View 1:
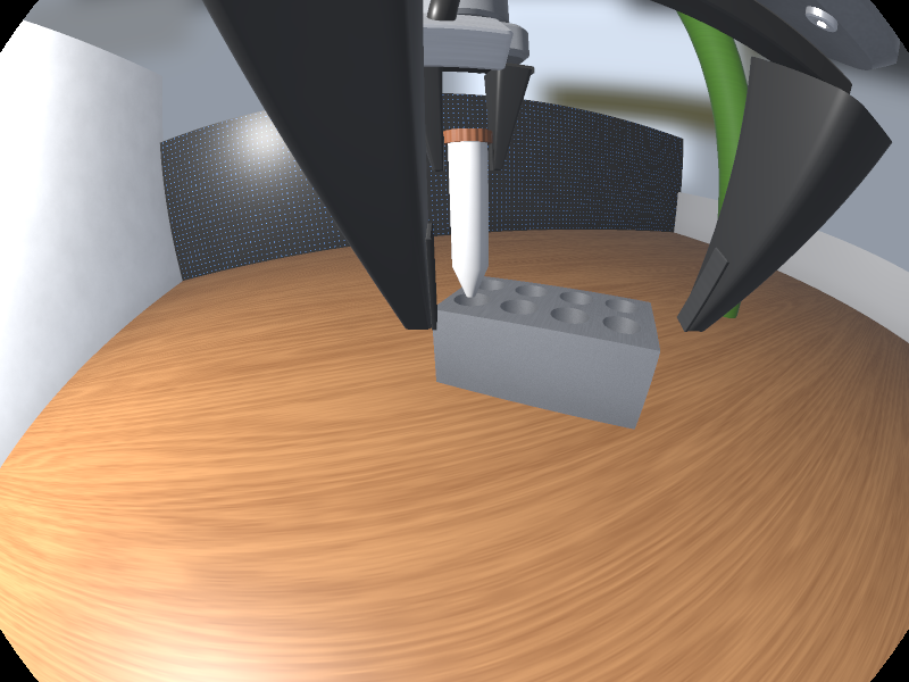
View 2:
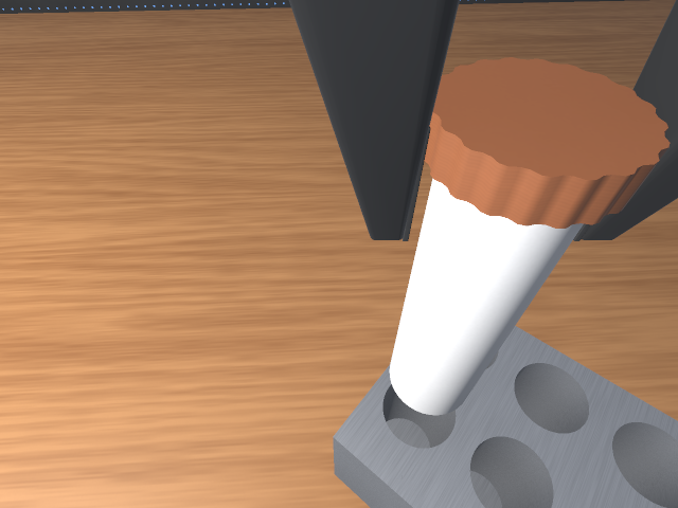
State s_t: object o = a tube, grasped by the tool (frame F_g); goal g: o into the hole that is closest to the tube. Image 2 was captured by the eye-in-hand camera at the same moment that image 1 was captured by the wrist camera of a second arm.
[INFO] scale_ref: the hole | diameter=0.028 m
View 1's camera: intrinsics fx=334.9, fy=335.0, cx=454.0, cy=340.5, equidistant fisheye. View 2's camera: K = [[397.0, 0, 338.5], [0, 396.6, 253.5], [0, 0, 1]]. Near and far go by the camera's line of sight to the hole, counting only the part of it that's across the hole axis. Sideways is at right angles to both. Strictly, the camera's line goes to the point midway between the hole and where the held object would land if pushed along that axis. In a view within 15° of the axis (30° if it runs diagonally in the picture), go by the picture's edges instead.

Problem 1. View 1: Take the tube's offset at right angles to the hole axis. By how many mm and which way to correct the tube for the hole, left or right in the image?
0.9 mm right

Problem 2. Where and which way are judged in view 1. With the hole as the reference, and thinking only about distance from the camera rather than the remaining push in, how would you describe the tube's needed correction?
Closer to the camera

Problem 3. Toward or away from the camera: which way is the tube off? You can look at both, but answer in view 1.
Away from the camera
